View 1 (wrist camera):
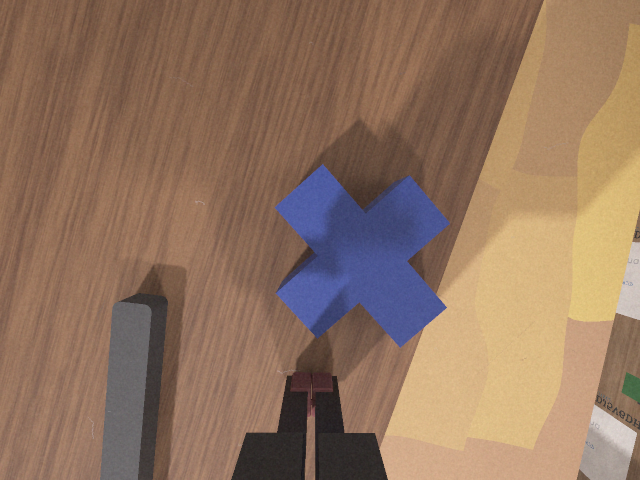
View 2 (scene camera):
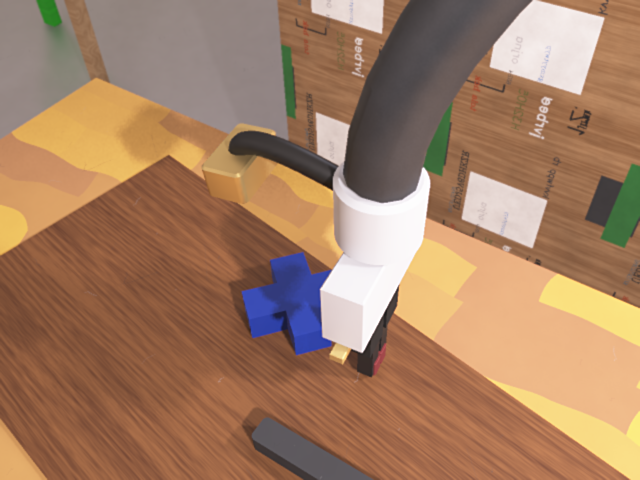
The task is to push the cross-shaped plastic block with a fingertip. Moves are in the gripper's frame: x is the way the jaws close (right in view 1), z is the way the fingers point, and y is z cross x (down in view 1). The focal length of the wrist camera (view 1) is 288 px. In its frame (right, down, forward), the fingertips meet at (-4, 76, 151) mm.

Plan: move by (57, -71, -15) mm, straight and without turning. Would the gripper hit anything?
Yes

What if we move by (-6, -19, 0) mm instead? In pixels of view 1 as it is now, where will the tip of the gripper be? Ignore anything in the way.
(301, 350)

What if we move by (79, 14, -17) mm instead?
(477, 435)
